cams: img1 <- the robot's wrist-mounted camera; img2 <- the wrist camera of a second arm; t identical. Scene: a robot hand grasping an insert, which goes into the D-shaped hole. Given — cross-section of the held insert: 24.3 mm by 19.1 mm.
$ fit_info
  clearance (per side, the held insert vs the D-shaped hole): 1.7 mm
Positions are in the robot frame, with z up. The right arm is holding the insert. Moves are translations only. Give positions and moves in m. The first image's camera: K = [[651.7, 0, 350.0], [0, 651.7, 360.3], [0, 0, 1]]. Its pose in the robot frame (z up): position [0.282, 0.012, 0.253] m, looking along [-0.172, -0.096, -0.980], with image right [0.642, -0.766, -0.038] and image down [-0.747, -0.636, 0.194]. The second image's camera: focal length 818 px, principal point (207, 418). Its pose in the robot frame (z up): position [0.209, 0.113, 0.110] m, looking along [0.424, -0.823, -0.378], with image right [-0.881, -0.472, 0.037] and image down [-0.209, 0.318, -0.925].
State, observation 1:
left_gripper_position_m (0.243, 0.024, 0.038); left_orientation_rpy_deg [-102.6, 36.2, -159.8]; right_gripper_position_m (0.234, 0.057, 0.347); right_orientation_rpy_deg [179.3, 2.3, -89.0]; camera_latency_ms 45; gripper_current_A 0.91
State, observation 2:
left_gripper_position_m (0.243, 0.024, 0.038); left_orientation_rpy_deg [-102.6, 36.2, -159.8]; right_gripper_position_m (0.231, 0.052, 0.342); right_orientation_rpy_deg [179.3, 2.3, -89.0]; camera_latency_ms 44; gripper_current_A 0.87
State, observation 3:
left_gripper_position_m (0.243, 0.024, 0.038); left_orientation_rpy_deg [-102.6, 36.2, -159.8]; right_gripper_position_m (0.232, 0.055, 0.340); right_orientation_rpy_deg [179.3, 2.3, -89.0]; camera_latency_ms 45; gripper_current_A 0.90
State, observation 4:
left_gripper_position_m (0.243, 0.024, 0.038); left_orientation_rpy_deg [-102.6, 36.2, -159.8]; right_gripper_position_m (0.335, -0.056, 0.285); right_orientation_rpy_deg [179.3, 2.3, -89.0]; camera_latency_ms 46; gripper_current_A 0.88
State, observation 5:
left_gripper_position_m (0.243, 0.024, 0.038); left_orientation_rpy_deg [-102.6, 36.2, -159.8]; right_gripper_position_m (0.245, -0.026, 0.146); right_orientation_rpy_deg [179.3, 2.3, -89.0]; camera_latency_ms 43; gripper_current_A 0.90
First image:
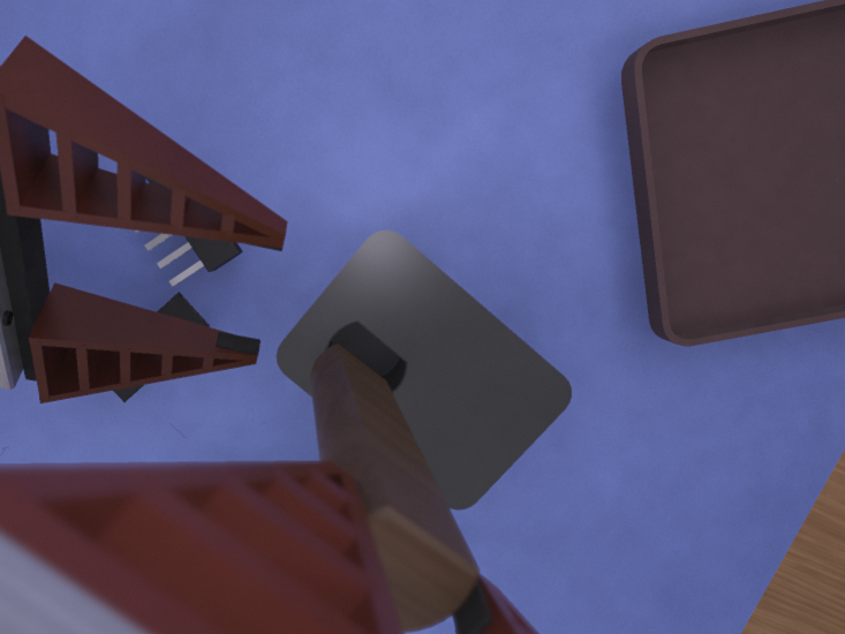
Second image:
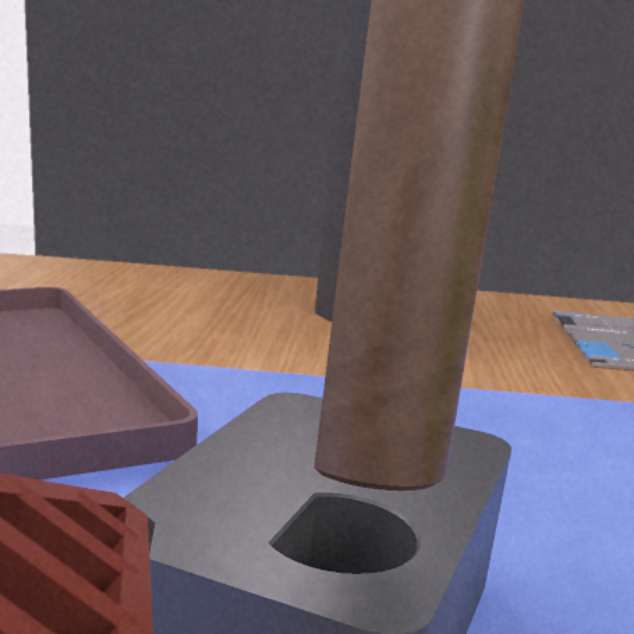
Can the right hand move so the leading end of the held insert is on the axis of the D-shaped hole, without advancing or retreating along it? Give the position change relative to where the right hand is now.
(0.005, -0.003, 0.000)

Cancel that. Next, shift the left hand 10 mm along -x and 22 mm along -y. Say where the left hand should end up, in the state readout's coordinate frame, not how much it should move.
(0.233, 0.002, 0.038)
